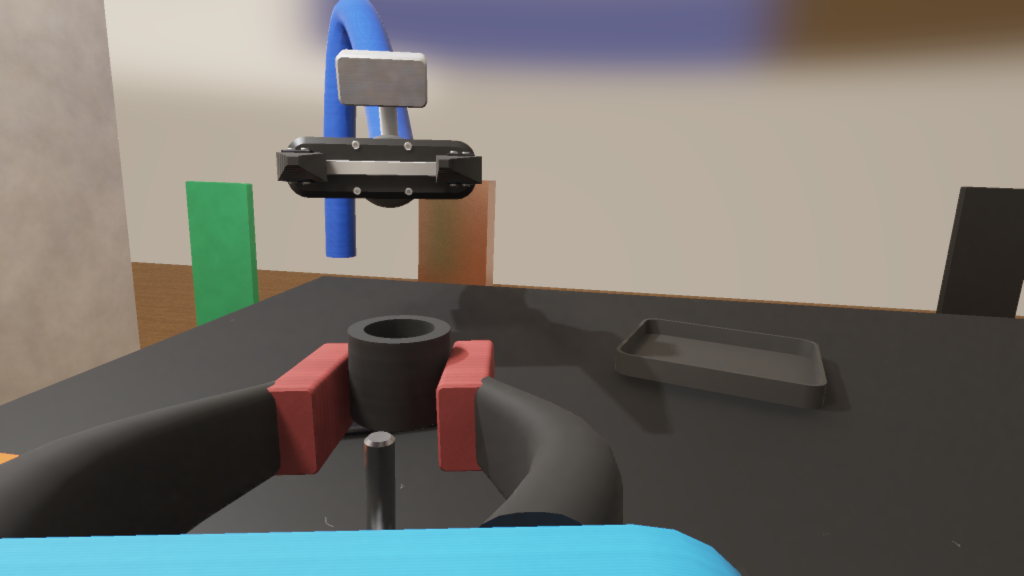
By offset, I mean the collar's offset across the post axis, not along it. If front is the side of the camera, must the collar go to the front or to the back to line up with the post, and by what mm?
To the back, 15.3 mm.
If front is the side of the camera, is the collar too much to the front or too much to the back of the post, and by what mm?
Too much to the front, 15.3 mm.
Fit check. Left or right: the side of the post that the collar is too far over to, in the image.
Right
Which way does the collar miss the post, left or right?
right
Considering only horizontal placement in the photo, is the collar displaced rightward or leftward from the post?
It's displaced rightward.
